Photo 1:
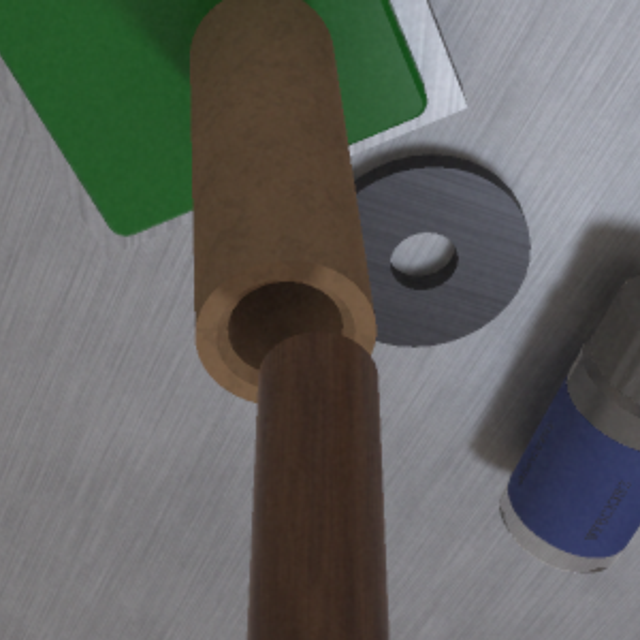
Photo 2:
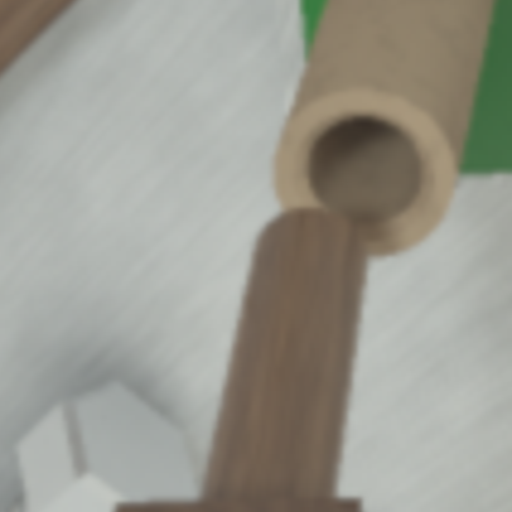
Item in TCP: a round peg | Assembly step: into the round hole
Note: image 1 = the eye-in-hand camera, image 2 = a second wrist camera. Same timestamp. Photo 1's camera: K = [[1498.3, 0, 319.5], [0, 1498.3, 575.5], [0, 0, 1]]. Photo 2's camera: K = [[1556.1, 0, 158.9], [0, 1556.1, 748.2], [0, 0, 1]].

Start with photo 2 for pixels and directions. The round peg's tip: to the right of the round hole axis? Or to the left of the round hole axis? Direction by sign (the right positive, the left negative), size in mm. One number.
-3.3
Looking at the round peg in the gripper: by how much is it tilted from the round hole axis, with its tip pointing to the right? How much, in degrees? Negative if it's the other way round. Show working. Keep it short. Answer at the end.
Tip at (311, 252)
30 mm back along its center line: (281, 420)
If it were straight, that would be at (263, 414)
The difference has a component of 19.8 px to the right
At about 9.66 px/mm, that's 19.8 / 9.66 = 2.0 mm
Its tail end leans asin(2.0 / 30) = 4° that way, so its tip points to the left
Answer: -4
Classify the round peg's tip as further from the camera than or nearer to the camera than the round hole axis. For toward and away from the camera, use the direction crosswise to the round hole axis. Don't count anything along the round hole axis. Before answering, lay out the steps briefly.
Photo 2: tip at (311, 252), round hole at (362, 178)
Photo 1: tip at (318, 371), round hole at (286, 336)
Let g be the gap along the axis, d the offset away from photo 2's camera, and s the offset to the right in photo 2
s ≈ -3.3 mm
In photo 2 it looks 9.1 mm out along the axis: 0.51 g + 0.86 d + 0.01 s = 9.1
In photo 1 it looks 4.2 mm out along the axis: 0.61 g - 0.79 d + 0.01 s = 4.2
Solving: g = 11.7 mm, d = 3.7 mm
Answer: further
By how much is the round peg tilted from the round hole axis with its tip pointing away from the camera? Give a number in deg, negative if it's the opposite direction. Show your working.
If it were straight, the round peg would be seen about 34° from end-on
It's seen about 34° from end-on
Its tail end leans 34 - 34 = 0°
Answer: 0
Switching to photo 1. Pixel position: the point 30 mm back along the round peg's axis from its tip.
(318, 565)
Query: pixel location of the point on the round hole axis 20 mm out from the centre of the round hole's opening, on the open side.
(295, 448)
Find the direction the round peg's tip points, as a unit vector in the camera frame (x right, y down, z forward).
[0.00, -0.73, 0.69]
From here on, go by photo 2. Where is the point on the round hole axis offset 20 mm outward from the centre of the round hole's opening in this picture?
(335, 274)
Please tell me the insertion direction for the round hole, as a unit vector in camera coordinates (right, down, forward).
[0.23, -0.76, 0.61]
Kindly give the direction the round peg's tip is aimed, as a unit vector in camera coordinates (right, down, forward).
[0.16, -0.78, 0.61]
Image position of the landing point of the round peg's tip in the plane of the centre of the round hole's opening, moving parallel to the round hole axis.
(328, 197)
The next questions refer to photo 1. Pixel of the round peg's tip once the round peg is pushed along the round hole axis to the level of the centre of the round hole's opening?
(311, 309)
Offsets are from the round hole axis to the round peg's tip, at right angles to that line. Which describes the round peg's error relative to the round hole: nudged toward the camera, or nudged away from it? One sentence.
It's nudged toward the camera.
